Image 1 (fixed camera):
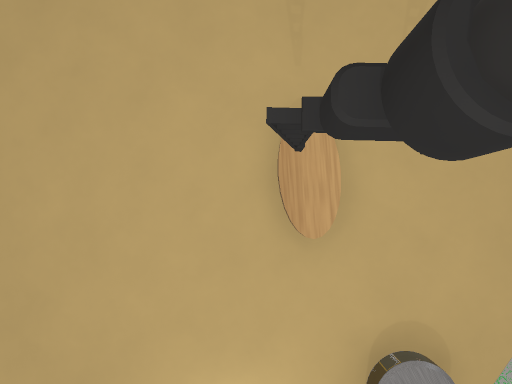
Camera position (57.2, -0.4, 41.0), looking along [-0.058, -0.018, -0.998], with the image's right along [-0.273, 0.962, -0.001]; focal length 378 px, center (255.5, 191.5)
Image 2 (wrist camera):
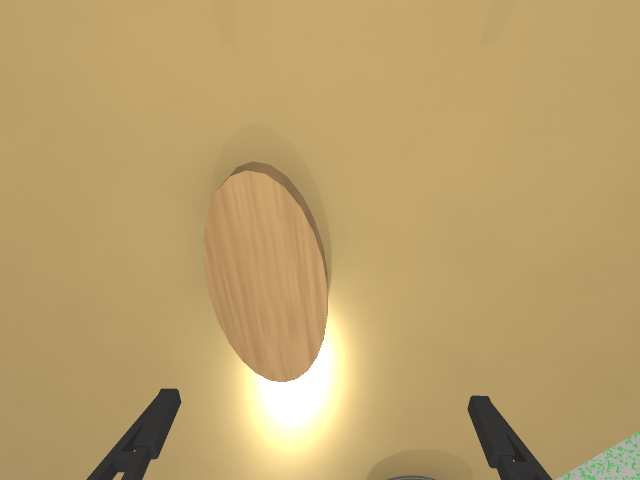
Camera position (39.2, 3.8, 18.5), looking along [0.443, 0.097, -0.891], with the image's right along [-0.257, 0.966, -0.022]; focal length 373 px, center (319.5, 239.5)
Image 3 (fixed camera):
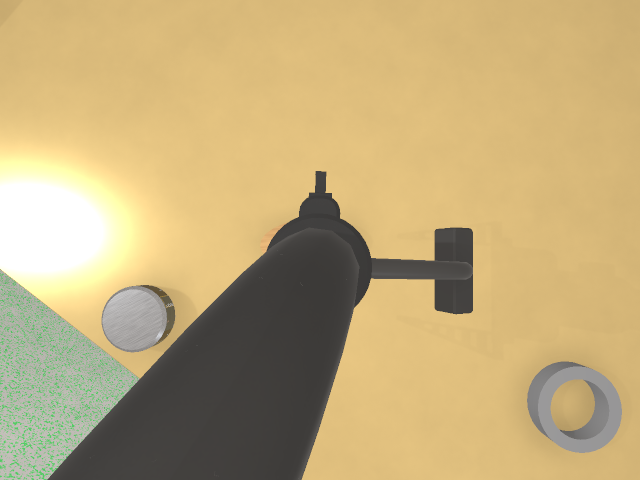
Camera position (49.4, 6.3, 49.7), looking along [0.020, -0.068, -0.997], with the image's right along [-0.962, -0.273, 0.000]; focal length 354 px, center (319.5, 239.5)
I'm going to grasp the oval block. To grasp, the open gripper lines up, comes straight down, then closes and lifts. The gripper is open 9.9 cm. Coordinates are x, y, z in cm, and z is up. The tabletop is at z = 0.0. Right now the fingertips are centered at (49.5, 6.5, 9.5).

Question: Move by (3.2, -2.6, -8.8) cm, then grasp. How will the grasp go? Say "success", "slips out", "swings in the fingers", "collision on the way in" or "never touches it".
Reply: success
